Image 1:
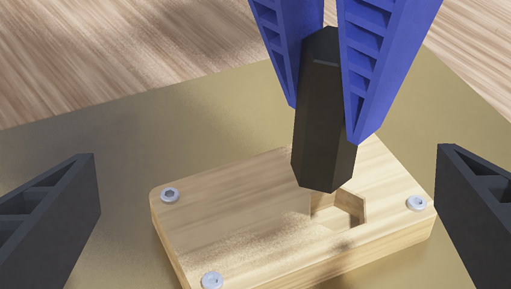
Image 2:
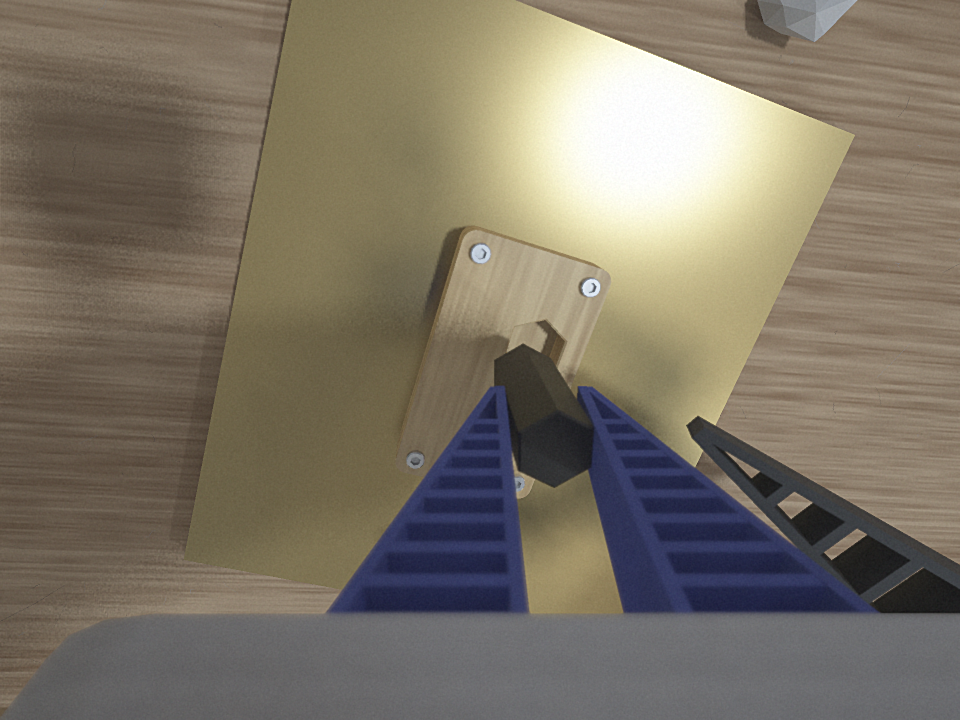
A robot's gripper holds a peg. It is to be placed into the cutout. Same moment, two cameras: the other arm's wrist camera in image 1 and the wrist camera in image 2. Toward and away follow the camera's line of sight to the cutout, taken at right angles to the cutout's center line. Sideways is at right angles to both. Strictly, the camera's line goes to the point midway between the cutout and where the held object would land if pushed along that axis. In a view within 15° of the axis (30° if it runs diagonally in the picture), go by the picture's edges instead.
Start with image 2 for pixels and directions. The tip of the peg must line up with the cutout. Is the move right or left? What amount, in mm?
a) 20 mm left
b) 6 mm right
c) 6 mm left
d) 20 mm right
b
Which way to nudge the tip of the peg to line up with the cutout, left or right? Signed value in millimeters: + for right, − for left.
6
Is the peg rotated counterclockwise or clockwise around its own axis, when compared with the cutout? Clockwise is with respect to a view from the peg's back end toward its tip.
counterclockwise
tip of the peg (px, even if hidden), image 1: (320, 171)
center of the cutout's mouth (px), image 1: (337, 207)
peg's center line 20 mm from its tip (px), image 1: (328, 117)
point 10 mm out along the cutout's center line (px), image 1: (341, 184)
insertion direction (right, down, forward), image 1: [-0.03, 0.71, 0.70]
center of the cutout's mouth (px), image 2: (535, 349)
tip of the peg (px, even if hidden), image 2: (521, 373)
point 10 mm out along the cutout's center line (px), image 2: (542, 361)
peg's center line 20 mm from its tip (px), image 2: (535, 404)
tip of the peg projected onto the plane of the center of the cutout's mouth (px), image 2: (515, 358)
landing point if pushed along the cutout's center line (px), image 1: (316, 201)
